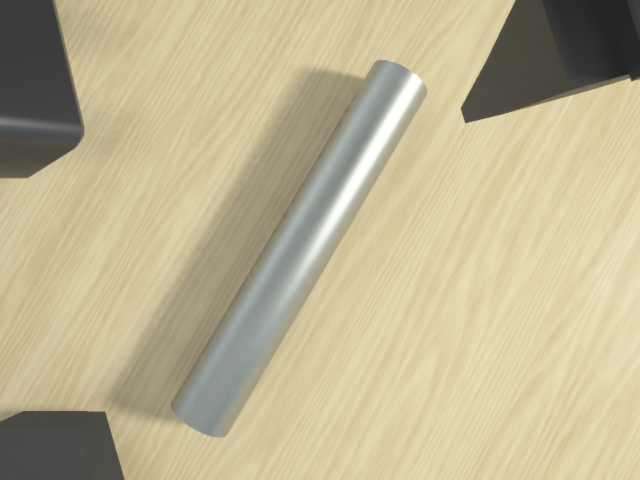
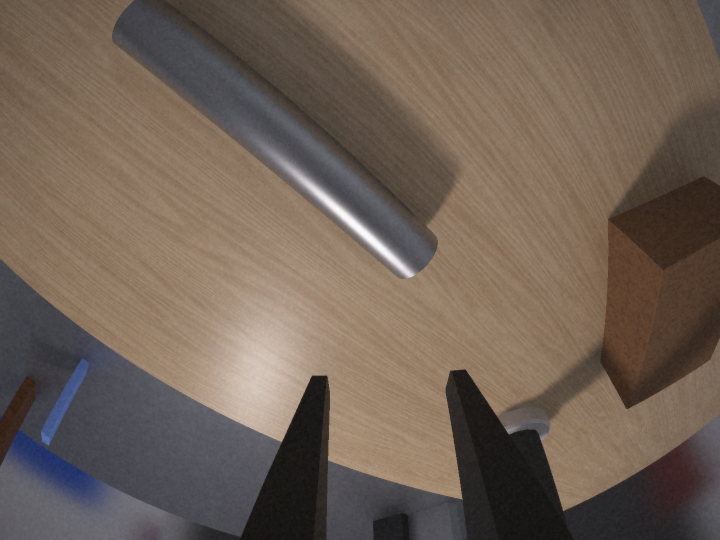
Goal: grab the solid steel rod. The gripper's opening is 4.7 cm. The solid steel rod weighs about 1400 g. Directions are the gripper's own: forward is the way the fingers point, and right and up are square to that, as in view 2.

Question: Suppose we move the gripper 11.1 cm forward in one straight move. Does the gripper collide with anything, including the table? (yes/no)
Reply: yes

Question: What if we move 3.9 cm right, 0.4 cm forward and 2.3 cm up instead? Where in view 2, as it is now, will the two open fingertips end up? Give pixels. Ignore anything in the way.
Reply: [434, 333] and [549, 325]

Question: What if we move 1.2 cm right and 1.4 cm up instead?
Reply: [359, 361] and [484, 354]

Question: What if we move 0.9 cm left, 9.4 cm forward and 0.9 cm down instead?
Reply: [324, 268] and [400, 267]
